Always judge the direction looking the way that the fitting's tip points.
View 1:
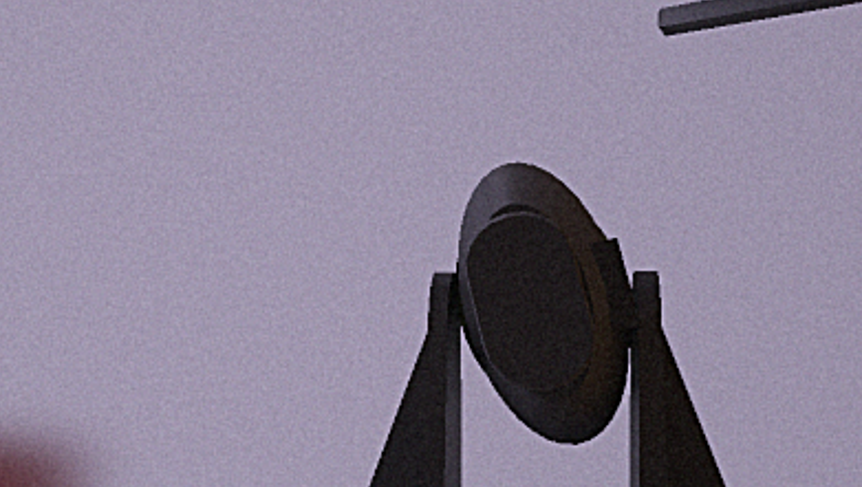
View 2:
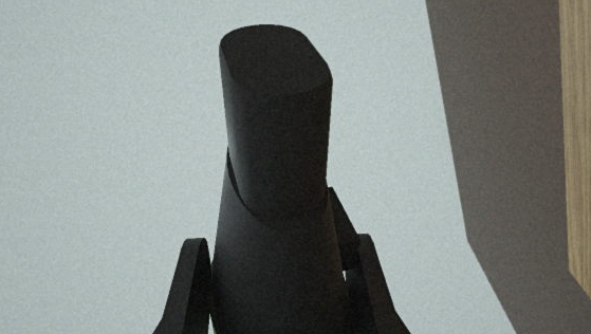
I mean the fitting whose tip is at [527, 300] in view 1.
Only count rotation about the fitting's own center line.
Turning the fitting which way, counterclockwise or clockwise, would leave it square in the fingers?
counterclockwise

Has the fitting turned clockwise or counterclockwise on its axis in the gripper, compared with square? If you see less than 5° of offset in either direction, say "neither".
clockwise
